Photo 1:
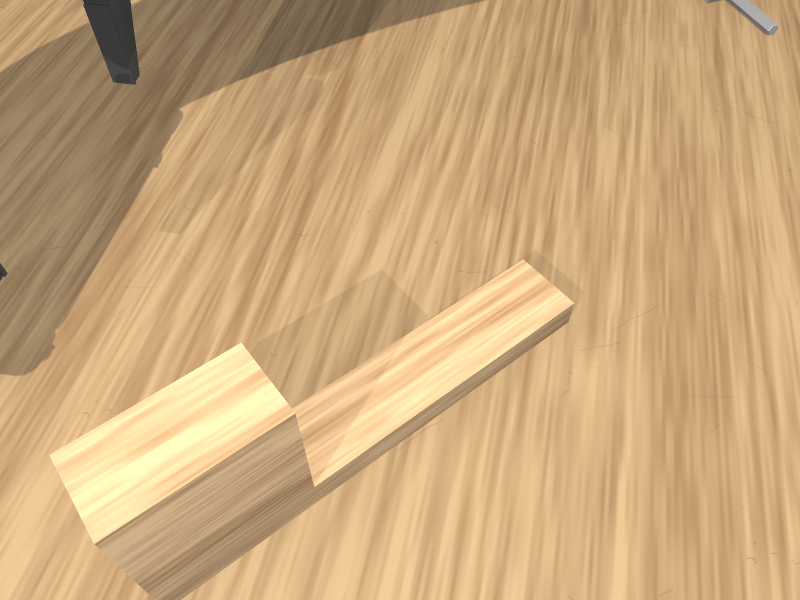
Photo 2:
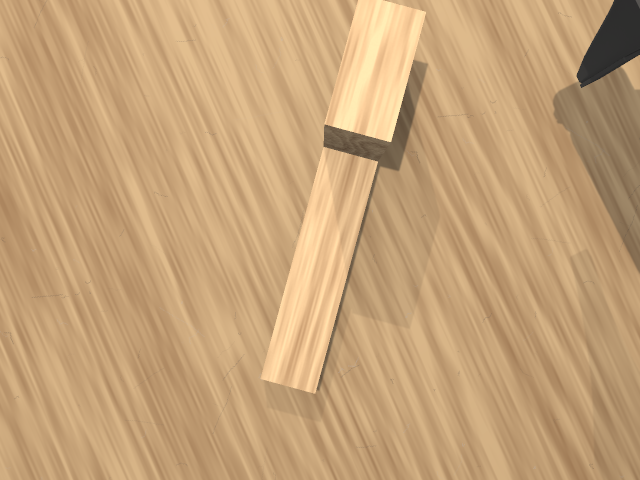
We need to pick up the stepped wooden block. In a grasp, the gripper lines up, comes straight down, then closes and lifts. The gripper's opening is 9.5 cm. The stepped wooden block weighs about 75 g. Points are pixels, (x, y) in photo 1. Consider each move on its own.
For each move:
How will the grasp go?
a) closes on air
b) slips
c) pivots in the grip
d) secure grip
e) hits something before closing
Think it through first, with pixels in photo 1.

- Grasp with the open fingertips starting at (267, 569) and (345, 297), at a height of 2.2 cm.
Way in: clear.
The fingers overlap it by 3.8 cm from their tips.
They meet a corner or a slope.
That's too steep for friction to hold.
Answer: b

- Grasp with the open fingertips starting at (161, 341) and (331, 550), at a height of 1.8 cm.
Way in: clear.
The fingers overlap it by 4.2 cm from their tips.
Width at the pads: 2.7 cm
Once gripped, the pads press on it about 5° from head-on.
Weight: about 75 g
Center of mass: (282, 441), 0.9 cm horizontally from the middle of where it's gripped
The pads can hold that.
Answer: d

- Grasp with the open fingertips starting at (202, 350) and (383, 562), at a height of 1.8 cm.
Way in: clear.
The fingers overlap it by 4.2 cm from their tips.
Width at the pads: 2.7 cm
Once gripped, the pads press on it head-on.
Weight: about 75 g
Center of mass: (282, 441), 0.1 cm horizontally from the middle of where it's gripped
The pads can hold that.
Answer: d
